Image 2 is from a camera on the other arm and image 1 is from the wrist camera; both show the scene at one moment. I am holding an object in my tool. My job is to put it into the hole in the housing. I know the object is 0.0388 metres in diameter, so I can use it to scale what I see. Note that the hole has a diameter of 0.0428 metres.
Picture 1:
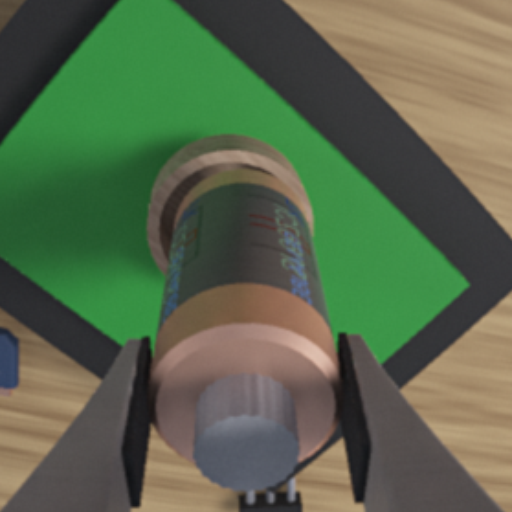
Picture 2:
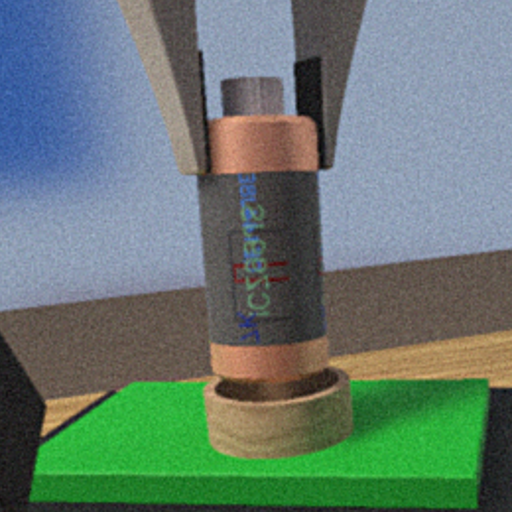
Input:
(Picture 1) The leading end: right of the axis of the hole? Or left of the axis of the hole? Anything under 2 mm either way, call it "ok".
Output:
right

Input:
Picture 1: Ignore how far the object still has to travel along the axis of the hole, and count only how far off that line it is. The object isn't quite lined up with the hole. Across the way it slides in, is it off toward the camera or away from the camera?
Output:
toward

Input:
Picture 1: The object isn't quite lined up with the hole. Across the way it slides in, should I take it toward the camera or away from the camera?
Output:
away

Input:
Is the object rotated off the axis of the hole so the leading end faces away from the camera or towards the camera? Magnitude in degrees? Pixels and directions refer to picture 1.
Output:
2° towards

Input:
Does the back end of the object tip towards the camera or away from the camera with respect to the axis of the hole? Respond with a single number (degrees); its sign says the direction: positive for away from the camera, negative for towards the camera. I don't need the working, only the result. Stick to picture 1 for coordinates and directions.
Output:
2

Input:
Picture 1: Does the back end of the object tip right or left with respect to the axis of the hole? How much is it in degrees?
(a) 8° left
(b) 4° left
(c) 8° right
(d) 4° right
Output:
b

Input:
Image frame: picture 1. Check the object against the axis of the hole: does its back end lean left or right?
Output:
left
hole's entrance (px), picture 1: (230, 230)
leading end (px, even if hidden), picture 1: (241, 228)
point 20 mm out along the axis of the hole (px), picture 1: (234, 259)
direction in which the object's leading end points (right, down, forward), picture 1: [0.00, -0.52, 0.86]
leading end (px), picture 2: (271, 372)
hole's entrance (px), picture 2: (276, 382)
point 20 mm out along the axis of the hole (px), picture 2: (271, 325)
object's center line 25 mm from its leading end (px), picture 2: (266, 297)
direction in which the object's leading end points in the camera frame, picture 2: [0.04, 0.97, 0.22]
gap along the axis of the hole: 5 mm
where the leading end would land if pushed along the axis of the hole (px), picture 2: (272, 386)
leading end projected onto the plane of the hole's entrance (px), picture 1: (240, 222)

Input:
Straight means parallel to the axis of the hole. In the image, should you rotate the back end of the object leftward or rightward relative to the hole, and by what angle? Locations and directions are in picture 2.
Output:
Leftward, 2°

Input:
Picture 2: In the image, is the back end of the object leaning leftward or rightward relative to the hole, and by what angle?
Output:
Rightward, 2°

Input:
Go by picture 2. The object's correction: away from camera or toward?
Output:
Away from the camera.

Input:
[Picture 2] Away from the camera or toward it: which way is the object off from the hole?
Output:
toward
